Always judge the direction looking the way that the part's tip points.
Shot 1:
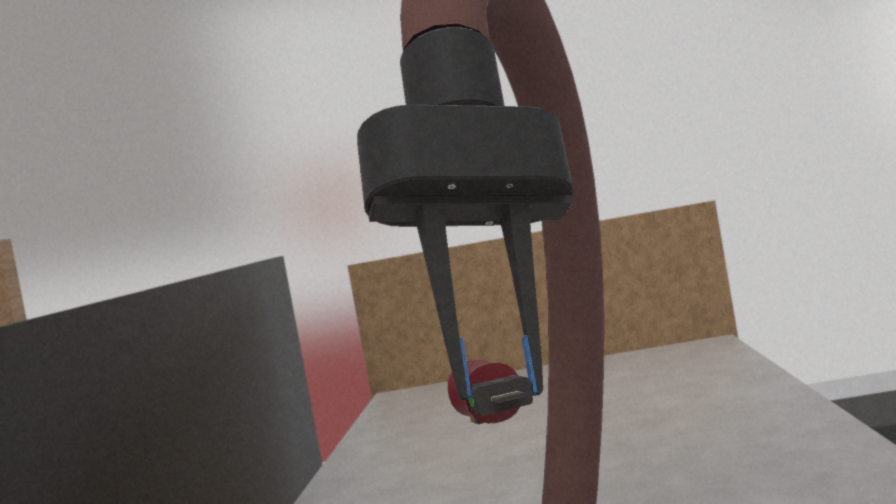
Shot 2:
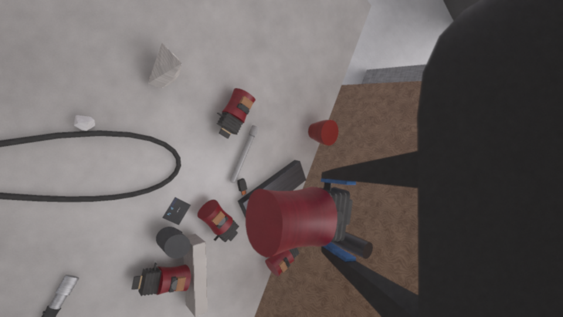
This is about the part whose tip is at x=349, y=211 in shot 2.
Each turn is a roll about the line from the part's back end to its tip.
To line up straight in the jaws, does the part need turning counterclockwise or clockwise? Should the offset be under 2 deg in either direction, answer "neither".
counterclockwise
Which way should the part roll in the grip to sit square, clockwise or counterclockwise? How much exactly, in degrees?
counterclockwise, 9.4 deg
